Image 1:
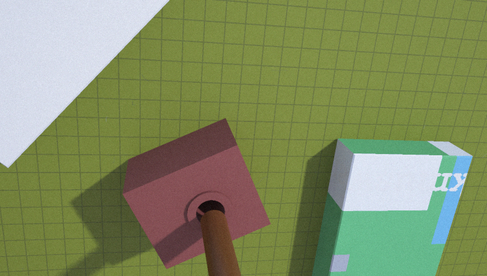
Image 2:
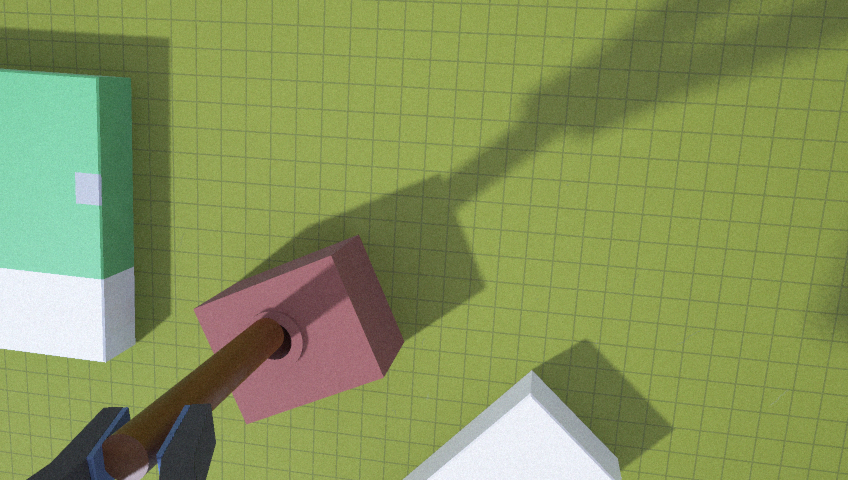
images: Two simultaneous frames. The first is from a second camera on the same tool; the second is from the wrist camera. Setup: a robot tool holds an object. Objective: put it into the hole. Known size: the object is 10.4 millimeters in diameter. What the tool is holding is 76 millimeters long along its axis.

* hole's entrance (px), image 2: x=272, y=341
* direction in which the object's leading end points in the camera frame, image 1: [-0.18, -0.36, 0.91]
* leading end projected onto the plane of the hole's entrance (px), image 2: x=269, y=332
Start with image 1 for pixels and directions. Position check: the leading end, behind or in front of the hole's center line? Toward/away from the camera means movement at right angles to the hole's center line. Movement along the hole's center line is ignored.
behind
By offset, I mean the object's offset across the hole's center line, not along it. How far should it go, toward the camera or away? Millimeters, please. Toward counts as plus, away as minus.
+2.8 mm
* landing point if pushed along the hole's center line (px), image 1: x=212, y=218
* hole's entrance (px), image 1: x=210, y=213
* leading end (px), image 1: x=213, y=221
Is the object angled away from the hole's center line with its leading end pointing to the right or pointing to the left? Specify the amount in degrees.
0.0 degrees
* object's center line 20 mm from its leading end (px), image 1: x=219, y=252
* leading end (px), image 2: x=267, y=334
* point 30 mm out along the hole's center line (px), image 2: x=230, y=379
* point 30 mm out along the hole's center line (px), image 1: x=220, y=260
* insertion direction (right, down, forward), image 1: [-0.18, -0.36, 0.91]
